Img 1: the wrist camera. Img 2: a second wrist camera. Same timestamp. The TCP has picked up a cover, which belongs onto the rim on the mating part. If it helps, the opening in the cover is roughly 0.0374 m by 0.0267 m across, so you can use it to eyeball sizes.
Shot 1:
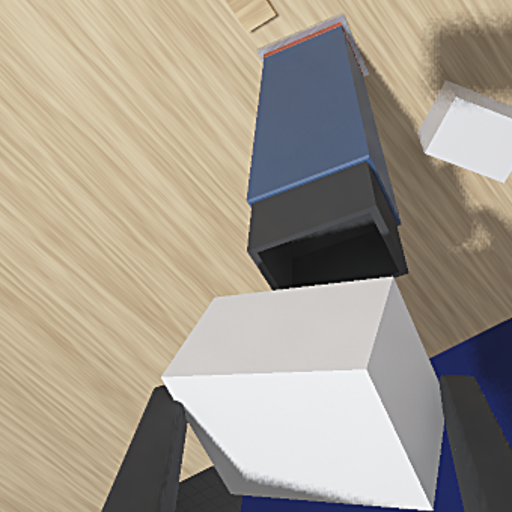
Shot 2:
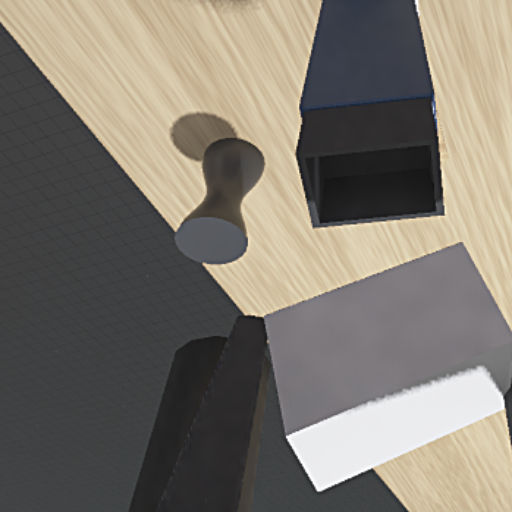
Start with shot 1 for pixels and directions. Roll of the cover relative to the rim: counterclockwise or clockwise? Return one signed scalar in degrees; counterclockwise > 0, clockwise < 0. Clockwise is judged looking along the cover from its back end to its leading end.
+1

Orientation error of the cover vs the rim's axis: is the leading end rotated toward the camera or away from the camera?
Away

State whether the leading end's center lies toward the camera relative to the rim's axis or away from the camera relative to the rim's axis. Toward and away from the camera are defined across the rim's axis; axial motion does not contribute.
Toward

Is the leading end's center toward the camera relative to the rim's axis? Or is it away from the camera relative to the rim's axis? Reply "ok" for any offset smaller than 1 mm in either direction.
Toward

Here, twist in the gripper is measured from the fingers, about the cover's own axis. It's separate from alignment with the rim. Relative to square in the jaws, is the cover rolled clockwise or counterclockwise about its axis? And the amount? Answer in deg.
Counterclockwise, 22°

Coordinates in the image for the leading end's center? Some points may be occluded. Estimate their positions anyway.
(325, 345)

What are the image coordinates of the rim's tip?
(329, 262)

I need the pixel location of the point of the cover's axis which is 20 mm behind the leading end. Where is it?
(291, 434)

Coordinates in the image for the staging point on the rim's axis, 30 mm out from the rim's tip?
(336, 363)

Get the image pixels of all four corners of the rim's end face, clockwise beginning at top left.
(246, 251), (376, 205), (409, 273), (287, 313)

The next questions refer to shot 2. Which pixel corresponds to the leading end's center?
(374, 314)

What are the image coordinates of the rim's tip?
(372, 185)

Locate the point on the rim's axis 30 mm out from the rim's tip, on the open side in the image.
(373, 280)

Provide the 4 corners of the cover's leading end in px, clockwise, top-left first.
(263, 314), (461, 240), (462, 314), (294, 381)

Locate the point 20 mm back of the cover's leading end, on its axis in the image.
(409, 413)

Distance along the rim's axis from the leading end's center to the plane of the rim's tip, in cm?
3.18 cm

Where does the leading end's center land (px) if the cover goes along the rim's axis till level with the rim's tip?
(373, 210)

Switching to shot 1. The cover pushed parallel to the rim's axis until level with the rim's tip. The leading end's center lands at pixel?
(319, 239)

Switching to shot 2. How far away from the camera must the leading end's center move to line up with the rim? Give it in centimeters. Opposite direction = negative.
-0.82

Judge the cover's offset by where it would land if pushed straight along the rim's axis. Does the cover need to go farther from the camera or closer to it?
Closer to the camera, by 8.2 mm.
